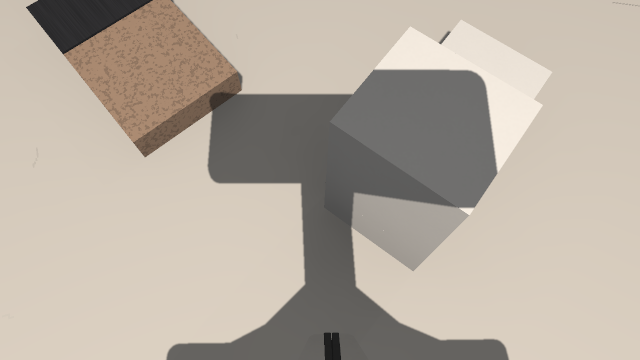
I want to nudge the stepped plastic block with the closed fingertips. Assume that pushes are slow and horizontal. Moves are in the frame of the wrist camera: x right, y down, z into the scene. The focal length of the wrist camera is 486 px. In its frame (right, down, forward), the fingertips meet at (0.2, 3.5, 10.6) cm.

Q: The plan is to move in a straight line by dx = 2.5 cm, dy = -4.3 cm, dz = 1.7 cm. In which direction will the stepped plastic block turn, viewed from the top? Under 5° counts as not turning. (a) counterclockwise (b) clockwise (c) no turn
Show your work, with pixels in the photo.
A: The push goes from (331, 341) to (427, 149).
In the photo, it goes mostly up.
The center of mass is at (429, 145). Projected to the push's height, it's at (447, 111).
The push's line passes through the center of mass.
Pushing up, through the center of mass, slides it with almost no turn.
Answer: c

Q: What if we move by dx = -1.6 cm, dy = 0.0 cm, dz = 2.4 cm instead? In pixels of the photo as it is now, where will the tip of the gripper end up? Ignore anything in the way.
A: (269, 311)

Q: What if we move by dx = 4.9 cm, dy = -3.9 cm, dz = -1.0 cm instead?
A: (583, 159)

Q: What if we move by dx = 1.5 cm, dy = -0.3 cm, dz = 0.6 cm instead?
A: (396, 319)
